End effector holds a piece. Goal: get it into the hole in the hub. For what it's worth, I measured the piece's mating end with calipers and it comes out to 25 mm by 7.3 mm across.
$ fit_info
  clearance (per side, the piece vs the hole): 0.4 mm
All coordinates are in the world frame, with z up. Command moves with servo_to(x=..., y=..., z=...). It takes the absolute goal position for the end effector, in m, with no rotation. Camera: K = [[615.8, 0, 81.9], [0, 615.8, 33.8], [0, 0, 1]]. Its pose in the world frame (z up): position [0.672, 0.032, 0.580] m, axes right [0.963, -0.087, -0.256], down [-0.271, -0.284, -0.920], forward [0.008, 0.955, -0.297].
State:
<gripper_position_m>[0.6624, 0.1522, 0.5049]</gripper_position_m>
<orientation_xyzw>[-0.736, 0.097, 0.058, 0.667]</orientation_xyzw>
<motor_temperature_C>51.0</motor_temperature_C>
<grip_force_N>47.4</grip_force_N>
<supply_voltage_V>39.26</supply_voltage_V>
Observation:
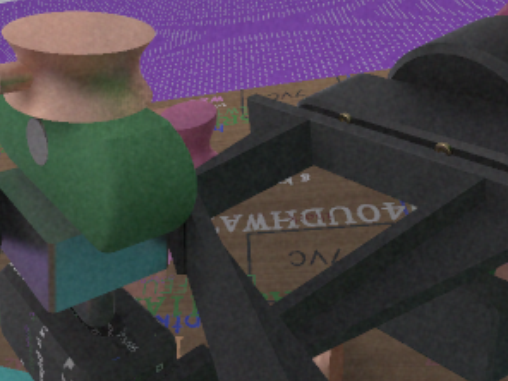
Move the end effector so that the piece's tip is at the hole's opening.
servo_to(x=0.6635, y=0.1545, z=0.5000)
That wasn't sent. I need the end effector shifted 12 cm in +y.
servo_to(x=0.6624, y=0.2722, z=0.5049)
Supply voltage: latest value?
39.26 V
